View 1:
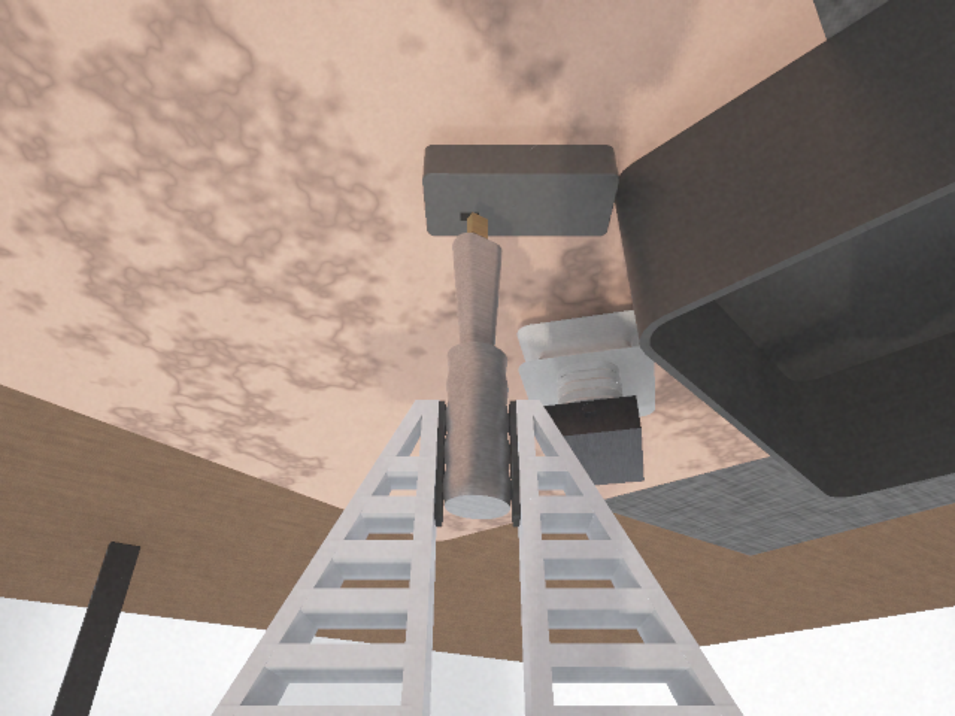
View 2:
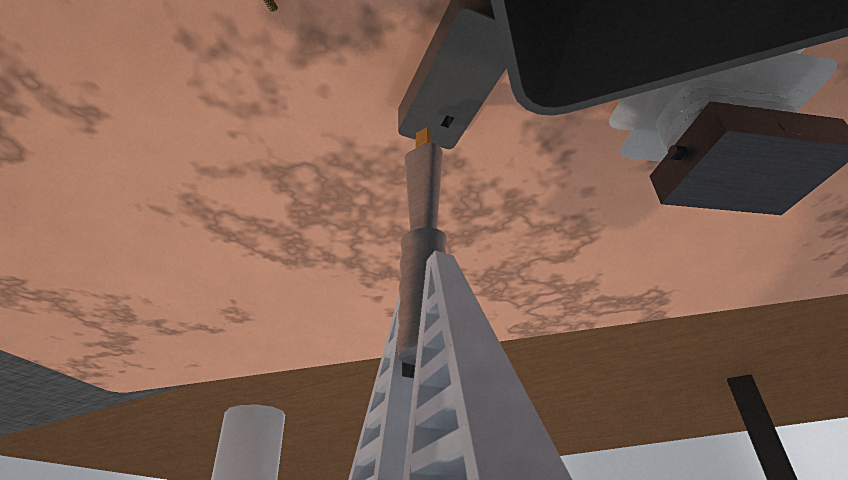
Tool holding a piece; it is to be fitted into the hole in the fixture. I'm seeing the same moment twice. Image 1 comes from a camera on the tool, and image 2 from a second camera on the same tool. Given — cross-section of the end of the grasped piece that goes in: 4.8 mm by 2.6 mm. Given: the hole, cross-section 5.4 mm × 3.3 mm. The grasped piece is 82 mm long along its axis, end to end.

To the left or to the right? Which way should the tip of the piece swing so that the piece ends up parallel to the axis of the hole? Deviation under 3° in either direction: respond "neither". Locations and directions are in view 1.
neither
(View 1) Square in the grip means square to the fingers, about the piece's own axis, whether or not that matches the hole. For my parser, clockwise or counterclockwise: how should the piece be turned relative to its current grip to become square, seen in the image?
counterclockwise
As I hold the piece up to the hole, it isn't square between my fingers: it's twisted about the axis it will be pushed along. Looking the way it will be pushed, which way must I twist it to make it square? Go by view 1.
Counterclockwise
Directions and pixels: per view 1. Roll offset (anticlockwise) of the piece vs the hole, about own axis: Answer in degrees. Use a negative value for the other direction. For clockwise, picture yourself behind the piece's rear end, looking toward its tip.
-31
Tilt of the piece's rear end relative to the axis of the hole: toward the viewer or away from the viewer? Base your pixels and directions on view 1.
toward
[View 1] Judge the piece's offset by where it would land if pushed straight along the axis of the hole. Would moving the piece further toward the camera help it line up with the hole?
No
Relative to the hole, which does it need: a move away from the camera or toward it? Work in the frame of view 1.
away
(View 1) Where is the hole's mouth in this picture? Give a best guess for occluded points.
(469, 216)
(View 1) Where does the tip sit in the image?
(477, 218)
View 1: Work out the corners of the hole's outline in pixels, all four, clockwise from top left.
(460, 212), (478, 212), (478, 220), (460, 220)
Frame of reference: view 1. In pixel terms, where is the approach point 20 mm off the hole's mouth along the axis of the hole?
(468, 267)
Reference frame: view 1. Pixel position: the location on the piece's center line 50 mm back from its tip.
(477, 371)
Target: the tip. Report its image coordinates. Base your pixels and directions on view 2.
(423, 132)
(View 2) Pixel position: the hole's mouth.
(447, 121)
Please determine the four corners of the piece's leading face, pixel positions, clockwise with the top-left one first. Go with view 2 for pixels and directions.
(415, 133), (427, 126), (431, 131), (420, 137)
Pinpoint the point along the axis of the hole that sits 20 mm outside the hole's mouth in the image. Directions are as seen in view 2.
(451, 160)
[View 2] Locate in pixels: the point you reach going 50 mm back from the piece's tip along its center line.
(423, 250)
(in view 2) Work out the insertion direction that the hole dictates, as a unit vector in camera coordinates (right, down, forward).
[-0.03, -0.82, 0.58]
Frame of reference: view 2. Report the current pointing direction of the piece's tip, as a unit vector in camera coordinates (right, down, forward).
[0.00, -0.81, 0.59]
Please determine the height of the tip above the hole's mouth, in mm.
12.8 mm
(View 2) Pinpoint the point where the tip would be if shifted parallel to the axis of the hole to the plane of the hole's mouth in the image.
(422, 108)
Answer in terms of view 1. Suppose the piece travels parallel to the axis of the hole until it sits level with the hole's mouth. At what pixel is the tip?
(477, 186)
